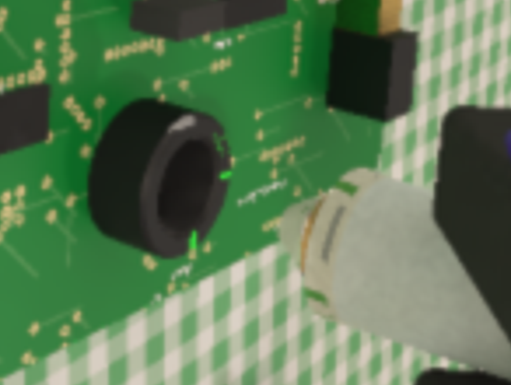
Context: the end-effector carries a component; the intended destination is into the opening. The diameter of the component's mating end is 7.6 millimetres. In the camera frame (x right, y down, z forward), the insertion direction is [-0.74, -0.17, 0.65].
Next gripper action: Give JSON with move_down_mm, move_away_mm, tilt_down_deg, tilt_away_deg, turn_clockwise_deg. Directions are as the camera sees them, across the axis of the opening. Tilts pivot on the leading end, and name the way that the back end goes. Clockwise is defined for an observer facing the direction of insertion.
{"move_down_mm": -0.3, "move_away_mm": 0.1, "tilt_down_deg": 0, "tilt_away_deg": 0, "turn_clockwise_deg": 0}
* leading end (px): [289, 224]
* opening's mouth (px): [190, 187]
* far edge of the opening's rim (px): [214, 195]
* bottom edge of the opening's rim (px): [175, 233]
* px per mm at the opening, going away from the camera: 6.1
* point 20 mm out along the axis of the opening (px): [390, 254]
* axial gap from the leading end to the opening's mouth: 10.6 mm
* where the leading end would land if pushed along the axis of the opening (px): [188, 190]
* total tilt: 0°
